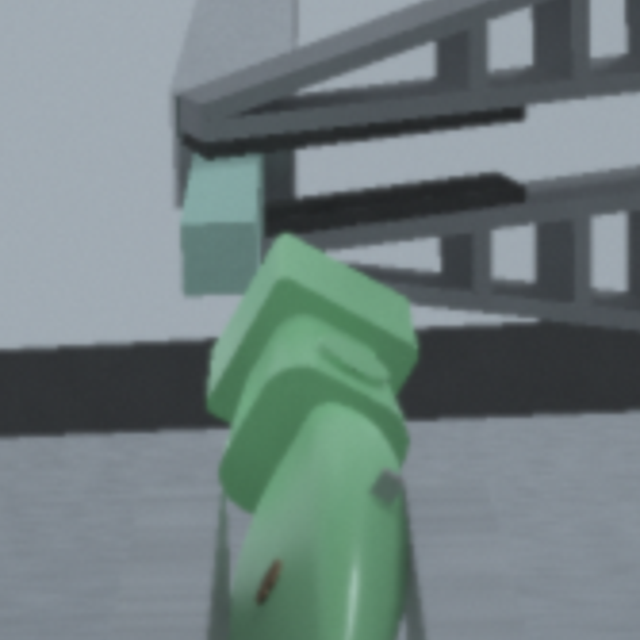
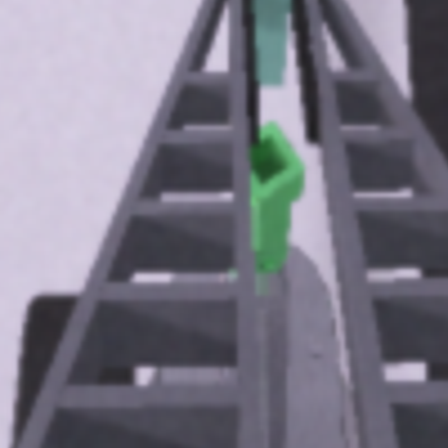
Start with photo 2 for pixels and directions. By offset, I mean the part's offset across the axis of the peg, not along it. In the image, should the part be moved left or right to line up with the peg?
Left

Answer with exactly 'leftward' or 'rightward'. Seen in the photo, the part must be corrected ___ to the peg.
leftward

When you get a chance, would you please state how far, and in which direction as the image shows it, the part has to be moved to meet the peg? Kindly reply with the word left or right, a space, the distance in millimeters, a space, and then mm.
left 1.1 mm

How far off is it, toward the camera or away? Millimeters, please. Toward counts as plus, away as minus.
+7.8 mm
